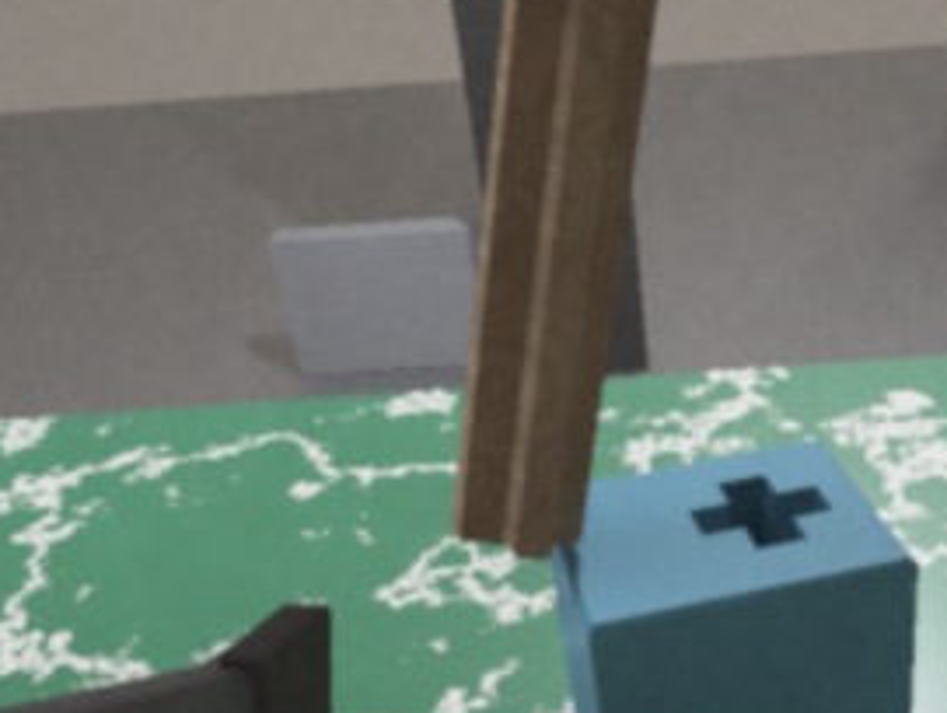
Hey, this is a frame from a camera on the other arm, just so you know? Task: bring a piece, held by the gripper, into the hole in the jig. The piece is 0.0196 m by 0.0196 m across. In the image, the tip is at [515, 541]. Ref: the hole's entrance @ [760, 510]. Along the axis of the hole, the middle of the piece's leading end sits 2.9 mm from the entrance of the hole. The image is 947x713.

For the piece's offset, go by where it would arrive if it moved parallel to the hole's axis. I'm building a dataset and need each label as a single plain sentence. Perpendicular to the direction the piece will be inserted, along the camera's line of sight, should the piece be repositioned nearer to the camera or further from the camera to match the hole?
It should be repositioned further from the camera.

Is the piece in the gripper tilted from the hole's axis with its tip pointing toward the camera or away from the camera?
Toward

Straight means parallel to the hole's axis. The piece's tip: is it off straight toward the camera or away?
Toward, by 13°.

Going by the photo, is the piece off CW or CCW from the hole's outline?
It's off 6° CCW.

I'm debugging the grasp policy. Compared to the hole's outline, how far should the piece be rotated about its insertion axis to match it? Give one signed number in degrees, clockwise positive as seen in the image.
6°

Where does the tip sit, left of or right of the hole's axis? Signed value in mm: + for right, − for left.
-39.7

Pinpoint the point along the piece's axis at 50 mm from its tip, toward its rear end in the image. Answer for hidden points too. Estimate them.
[555, 215]

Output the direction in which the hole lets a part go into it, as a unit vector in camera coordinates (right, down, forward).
[0.06, 0.83, 0.55]

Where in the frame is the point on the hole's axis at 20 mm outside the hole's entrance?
[756, 399]

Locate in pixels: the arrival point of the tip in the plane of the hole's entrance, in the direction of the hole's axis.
[518, 556]

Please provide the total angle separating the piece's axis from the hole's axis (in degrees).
19°
